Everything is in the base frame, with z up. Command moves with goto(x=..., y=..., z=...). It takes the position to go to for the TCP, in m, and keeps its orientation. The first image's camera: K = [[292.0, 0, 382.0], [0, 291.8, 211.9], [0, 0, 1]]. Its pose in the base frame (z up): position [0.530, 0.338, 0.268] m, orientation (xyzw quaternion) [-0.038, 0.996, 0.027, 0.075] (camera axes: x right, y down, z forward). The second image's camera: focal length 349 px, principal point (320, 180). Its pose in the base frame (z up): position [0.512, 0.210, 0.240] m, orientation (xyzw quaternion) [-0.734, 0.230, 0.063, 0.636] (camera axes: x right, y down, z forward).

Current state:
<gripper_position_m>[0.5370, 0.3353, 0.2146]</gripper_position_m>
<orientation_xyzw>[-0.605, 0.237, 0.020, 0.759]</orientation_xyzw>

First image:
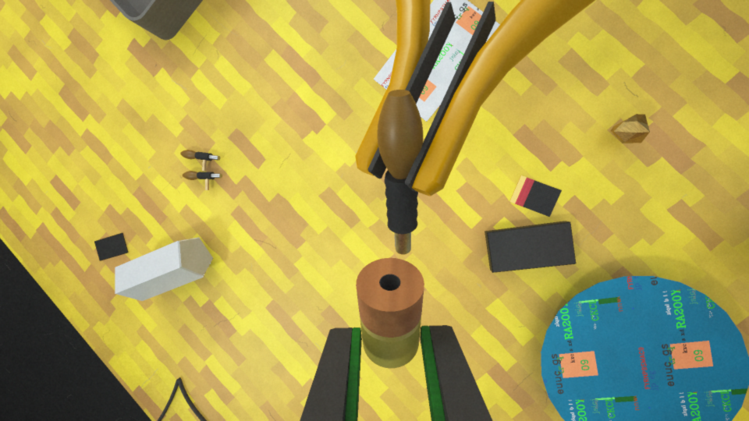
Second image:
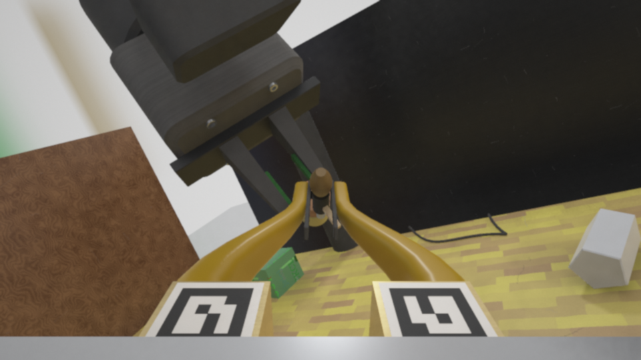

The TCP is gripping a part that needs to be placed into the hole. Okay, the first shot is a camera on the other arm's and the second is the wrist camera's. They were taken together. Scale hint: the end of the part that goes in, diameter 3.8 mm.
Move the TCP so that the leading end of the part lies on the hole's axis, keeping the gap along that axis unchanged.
goto(x=0.5387, y=0.3407, z=0.2228)
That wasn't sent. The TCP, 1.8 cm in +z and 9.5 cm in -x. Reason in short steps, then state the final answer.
Now at [0.5370, 0.3353, 0.2146]
Move by [-0.0950, 0.0000, 0.0180]
x: 0.5370 - 0.0950 = 0.4420
y: 0.3353 + 0.0000 = 0.3353
z: 0.2146 + 0.0180 = 0.2326
Answer: goto(x=0.4420, y=0.3353, z=0.2326)
